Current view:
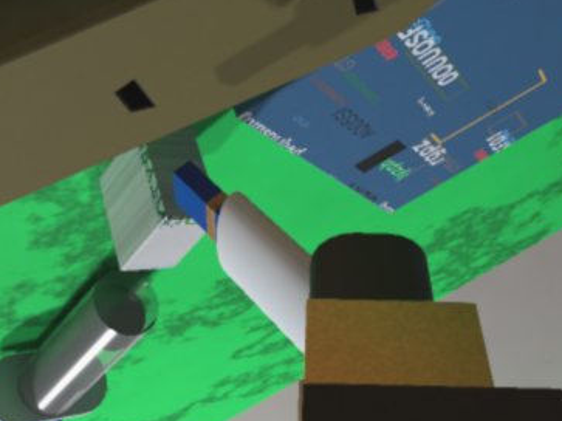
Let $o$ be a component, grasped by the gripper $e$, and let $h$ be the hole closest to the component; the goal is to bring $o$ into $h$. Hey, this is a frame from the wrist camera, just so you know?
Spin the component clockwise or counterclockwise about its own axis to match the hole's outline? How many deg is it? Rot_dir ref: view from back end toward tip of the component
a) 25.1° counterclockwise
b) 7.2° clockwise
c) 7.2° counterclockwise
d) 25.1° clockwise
a

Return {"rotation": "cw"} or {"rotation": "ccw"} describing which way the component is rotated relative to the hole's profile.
{"rotation": "cw"}

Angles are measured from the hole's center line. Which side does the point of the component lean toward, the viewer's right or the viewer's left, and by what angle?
The viewer's left, 19.7°

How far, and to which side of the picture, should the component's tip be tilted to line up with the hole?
19.7° to the right

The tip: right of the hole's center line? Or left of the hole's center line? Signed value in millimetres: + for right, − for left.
4.0

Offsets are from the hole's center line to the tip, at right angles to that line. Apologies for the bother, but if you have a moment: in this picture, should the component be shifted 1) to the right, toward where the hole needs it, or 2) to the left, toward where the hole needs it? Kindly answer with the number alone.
2

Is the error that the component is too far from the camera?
Yes

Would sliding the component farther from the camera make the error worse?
Yes

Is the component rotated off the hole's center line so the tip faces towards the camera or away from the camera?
away

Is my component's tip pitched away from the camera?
Yes.

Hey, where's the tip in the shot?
(182, 183)

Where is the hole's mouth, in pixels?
(134, 98)

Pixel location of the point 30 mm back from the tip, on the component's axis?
(279, 277)

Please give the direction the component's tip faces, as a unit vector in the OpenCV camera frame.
[-0.64, -0.41, 0.65]

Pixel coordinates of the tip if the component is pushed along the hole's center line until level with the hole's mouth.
(158, 105)
